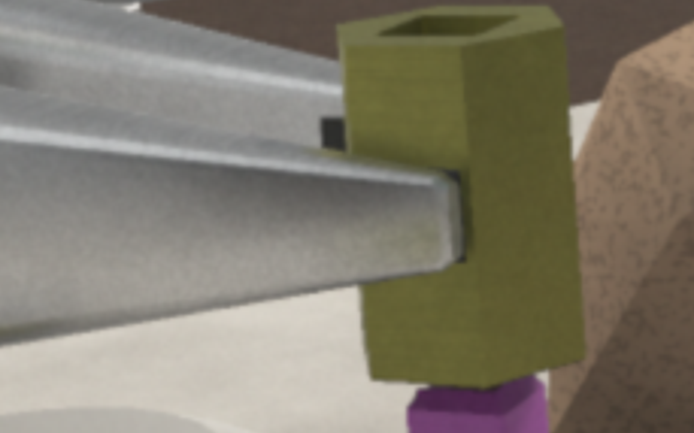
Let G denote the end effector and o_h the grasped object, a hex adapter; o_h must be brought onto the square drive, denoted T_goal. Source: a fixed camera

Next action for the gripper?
It's lined up and straight, so slide it straight on.
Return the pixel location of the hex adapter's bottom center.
(472, 354)
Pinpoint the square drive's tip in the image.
(474, 379)
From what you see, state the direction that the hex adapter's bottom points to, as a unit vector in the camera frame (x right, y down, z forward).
[0.07, 0.99, 0.15]
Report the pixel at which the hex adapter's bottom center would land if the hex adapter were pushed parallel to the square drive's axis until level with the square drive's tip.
(474, 379)
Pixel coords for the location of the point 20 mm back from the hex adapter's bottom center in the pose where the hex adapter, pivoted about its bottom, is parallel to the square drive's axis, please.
(460, 184)
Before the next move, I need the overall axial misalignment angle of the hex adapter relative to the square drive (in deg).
0°
